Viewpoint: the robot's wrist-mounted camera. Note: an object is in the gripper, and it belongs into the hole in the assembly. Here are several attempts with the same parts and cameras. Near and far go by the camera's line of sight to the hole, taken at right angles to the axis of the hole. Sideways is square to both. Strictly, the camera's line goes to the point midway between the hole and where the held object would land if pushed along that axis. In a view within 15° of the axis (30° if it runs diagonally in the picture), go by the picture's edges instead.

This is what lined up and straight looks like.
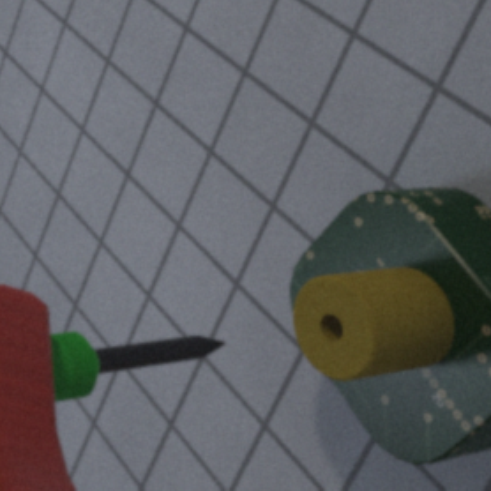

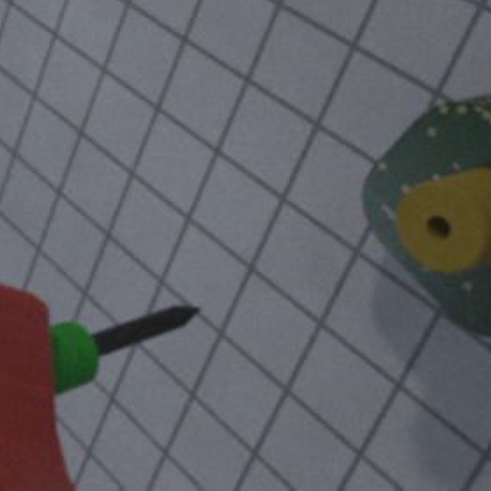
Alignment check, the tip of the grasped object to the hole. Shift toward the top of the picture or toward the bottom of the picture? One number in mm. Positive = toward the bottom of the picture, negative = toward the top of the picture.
0
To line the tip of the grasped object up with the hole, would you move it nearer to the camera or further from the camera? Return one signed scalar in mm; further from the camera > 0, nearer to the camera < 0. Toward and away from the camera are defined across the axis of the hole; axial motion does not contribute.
-8
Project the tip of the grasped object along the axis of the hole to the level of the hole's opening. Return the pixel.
[390, 244]

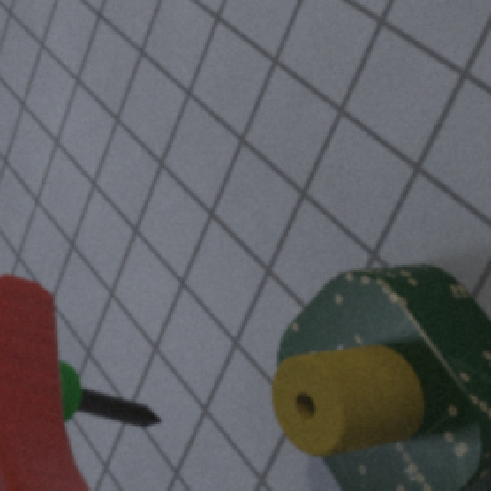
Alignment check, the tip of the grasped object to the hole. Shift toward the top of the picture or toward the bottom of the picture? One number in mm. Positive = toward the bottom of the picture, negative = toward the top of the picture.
1
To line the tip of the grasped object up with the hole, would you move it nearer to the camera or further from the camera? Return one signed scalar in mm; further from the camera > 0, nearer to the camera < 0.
2
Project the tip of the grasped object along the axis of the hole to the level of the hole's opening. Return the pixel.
[314, 395]

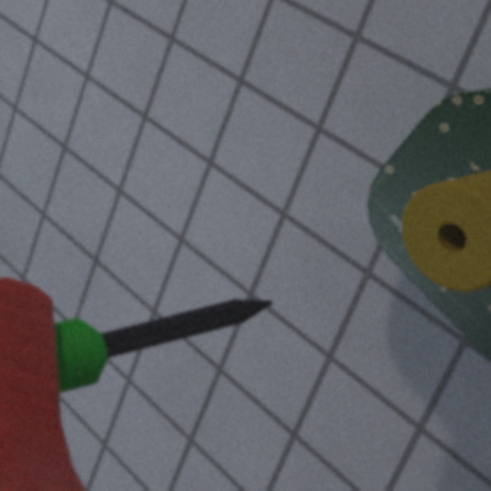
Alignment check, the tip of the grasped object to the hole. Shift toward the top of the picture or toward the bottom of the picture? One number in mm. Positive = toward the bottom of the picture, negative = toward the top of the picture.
-1
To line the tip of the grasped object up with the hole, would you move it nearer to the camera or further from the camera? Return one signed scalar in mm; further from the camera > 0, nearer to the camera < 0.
-8
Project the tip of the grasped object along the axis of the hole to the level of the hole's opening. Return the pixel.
[403, 261]

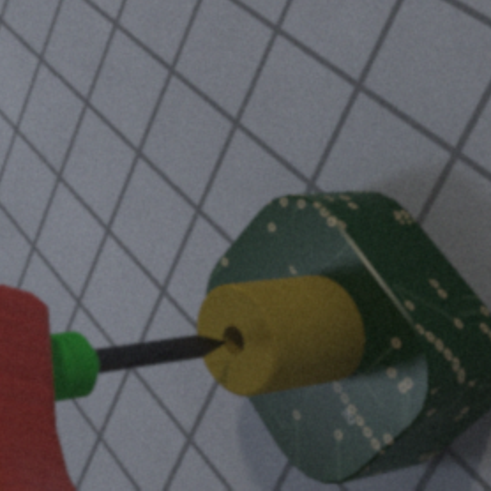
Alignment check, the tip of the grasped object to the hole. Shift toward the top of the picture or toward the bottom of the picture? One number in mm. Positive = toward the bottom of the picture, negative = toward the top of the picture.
0
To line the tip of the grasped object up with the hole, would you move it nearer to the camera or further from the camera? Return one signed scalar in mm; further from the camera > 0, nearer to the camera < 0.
0
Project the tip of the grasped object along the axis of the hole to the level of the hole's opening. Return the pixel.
[234, 341]

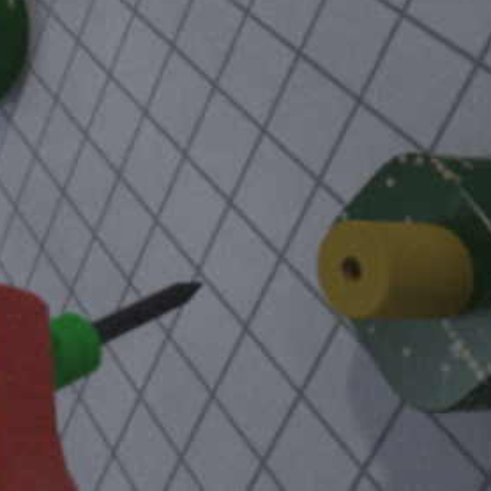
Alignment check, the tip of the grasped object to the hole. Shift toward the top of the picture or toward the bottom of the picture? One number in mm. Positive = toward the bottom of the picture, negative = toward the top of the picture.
-2
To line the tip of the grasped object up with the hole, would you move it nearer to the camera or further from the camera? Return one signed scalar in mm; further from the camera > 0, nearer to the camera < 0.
2
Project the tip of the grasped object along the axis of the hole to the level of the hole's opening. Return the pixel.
[363, 285]

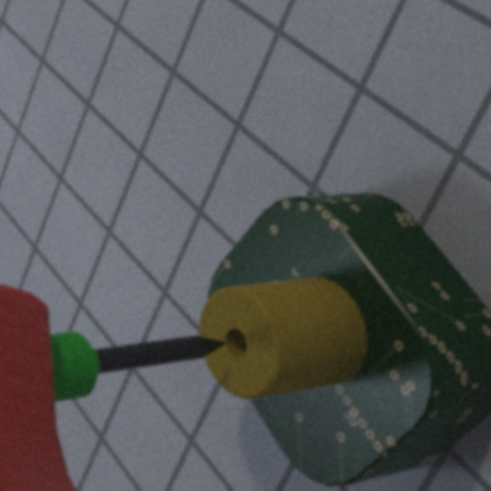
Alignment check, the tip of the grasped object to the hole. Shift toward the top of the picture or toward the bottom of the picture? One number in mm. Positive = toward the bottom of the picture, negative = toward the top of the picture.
0
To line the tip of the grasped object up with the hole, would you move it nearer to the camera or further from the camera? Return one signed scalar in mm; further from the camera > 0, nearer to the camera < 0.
0
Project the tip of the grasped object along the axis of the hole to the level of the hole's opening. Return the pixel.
[236, 341]

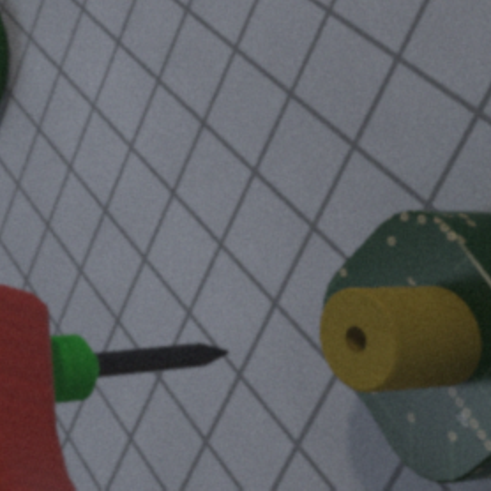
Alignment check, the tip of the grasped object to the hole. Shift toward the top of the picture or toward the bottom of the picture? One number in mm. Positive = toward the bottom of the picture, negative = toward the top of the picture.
-1
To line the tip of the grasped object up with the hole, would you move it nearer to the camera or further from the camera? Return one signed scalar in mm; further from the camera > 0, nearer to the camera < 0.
3
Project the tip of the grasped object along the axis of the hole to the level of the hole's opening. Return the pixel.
[372, 344]
